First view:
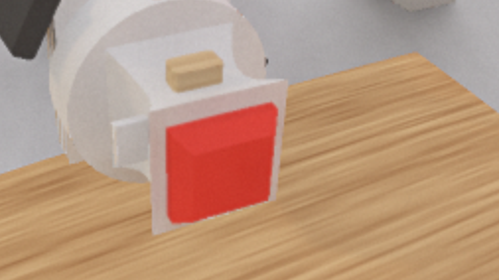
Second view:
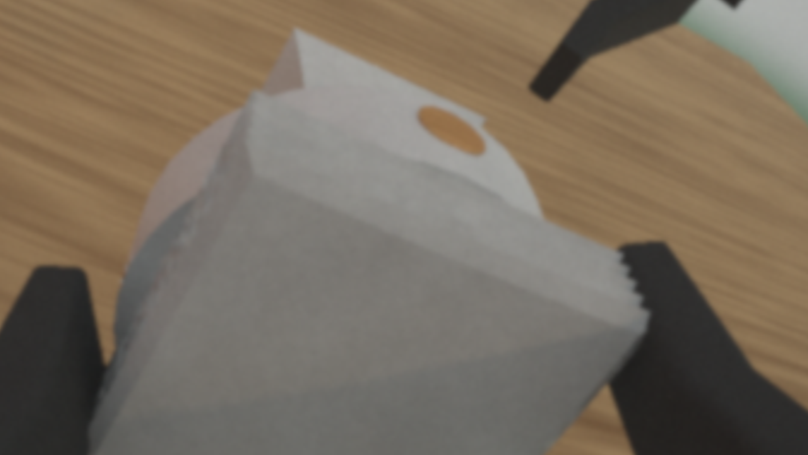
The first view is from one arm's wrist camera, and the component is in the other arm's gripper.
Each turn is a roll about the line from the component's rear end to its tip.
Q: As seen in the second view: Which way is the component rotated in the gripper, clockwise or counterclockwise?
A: clockwise
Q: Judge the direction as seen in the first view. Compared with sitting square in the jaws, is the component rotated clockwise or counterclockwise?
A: counterclockwise
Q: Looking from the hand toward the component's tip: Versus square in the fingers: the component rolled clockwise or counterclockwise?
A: clockwise
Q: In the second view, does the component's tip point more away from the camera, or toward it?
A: away
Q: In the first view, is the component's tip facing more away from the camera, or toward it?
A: toward
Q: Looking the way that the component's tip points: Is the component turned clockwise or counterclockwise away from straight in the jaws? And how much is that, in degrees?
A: clockwise, 29 degrees
